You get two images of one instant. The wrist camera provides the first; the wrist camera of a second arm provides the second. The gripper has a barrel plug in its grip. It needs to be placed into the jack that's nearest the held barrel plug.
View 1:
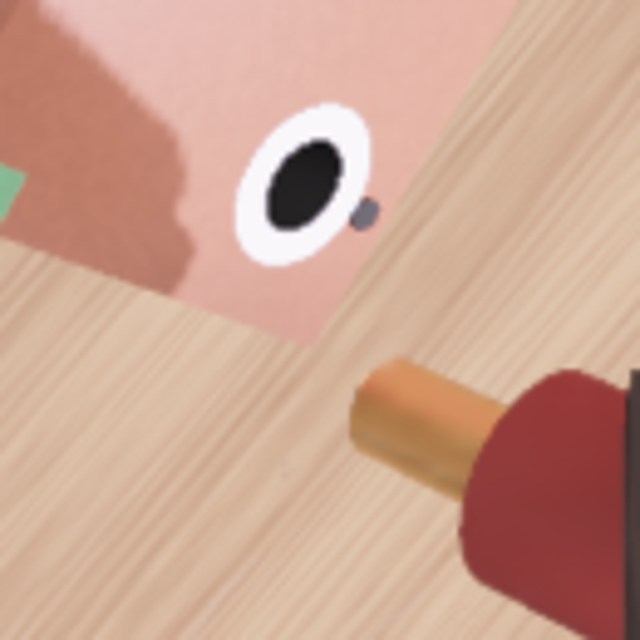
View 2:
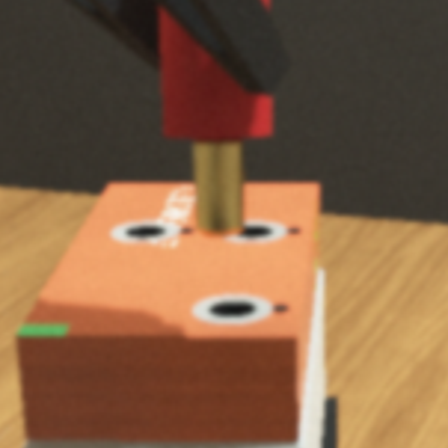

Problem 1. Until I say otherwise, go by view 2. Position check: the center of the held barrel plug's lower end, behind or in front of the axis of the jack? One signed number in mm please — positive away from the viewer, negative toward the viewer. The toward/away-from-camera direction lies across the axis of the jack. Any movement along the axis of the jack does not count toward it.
-6.9
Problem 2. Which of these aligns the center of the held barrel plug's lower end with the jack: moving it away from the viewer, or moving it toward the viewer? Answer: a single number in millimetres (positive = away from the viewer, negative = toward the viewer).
6.9
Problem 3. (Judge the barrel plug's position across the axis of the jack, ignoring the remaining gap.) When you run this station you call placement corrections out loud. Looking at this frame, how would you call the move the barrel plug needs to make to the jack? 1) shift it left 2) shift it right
2
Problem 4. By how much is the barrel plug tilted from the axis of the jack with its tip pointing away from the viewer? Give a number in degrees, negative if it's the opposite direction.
-9.7
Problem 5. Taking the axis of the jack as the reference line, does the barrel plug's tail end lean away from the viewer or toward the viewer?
Away
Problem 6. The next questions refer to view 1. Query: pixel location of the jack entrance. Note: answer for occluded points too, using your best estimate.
[303, 185]
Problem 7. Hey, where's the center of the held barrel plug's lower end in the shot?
[374, 401]
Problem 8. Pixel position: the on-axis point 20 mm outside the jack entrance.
[563, 370]
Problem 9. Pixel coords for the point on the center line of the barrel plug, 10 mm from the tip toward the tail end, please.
[521, 472]
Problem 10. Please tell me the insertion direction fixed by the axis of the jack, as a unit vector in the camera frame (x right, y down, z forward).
[-0.67, -0.55, 0.50]
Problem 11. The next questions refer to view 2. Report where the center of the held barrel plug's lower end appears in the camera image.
[220, 235]
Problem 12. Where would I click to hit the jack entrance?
[232, 309]
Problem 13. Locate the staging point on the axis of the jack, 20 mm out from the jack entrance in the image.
[226, 143]
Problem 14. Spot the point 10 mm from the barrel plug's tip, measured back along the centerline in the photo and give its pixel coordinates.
[218, 143]
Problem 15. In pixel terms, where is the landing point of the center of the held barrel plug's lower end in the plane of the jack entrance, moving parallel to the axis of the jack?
[224, 331]
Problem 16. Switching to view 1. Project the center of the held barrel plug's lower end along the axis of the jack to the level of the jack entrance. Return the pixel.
[235, 295]
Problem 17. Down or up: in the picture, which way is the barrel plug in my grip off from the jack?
down
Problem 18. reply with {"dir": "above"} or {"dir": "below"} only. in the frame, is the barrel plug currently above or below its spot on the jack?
{"dir": "below"}
